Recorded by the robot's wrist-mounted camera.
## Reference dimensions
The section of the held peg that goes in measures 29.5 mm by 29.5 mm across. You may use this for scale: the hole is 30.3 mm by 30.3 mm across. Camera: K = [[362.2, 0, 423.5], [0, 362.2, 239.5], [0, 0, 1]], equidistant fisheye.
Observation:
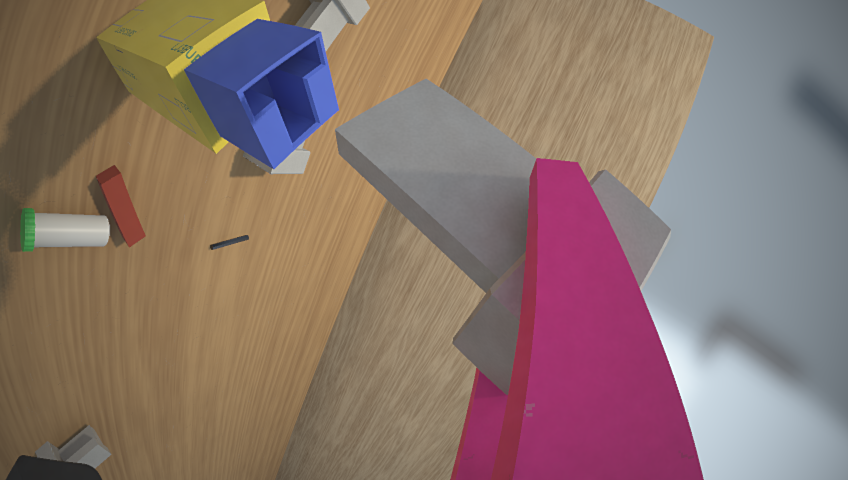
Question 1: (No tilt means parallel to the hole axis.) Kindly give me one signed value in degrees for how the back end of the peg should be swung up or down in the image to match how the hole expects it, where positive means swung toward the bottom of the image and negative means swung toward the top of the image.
-13°
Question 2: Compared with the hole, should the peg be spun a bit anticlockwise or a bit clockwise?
anticlockwise
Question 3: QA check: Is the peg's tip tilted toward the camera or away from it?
The tip is tilted 3° away from the camera.
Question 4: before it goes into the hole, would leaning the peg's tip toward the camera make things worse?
no
